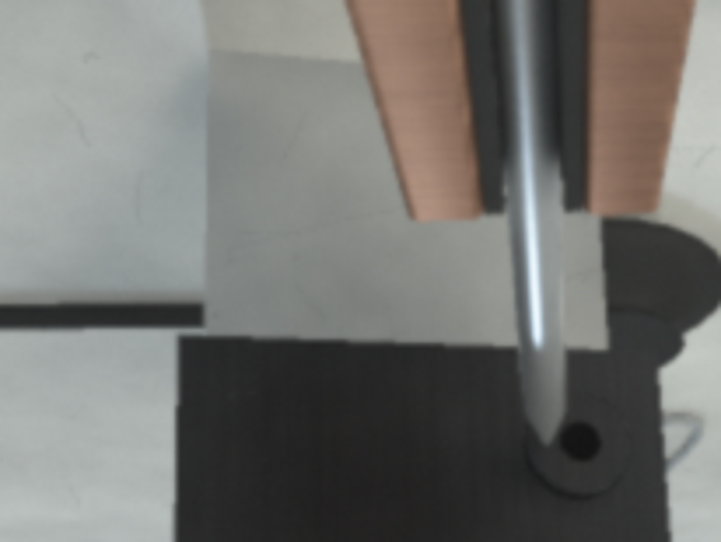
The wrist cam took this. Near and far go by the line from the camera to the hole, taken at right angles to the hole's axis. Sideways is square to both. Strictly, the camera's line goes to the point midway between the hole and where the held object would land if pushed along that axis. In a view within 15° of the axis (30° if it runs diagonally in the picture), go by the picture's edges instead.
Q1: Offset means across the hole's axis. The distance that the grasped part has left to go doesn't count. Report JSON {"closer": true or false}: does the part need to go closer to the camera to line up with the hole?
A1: {"closer": false}
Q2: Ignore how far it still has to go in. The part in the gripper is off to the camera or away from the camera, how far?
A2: To the camera, 2.8 mm.
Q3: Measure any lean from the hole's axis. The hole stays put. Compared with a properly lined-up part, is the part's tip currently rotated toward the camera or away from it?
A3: The tip is rotated 8.0° toward the camera.
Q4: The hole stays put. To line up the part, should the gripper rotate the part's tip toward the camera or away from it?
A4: Rotate the tip 8.0° away from the camera.
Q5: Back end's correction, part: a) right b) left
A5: a
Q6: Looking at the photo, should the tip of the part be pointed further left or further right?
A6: It should be pointed further left.
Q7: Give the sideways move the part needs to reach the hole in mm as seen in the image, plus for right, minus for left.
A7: +4.2 mm
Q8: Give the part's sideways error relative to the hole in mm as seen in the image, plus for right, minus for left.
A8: -4.2 mm
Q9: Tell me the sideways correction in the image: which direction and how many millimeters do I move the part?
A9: Right, 4.2 mm
